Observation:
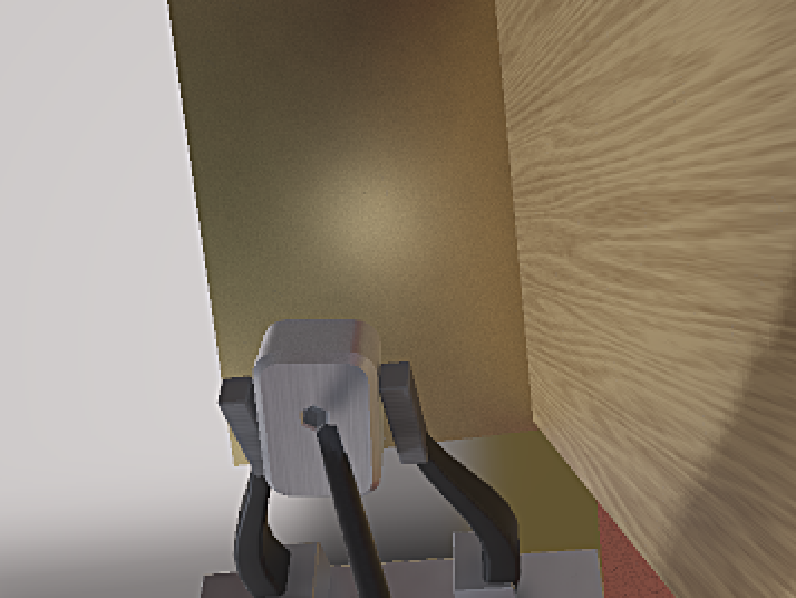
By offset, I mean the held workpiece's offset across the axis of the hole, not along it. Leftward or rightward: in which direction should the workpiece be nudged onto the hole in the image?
Leftward
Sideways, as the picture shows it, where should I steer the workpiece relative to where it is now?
Further left
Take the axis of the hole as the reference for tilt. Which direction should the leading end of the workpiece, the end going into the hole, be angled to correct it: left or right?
right
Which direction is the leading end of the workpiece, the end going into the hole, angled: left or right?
left
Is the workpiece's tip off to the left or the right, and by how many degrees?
The left, 15°
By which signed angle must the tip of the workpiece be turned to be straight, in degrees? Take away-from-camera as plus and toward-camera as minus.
-4°
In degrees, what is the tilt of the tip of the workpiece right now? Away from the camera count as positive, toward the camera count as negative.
+4°
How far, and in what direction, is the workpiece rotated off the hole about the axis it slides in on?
14 degrees counterclockwise
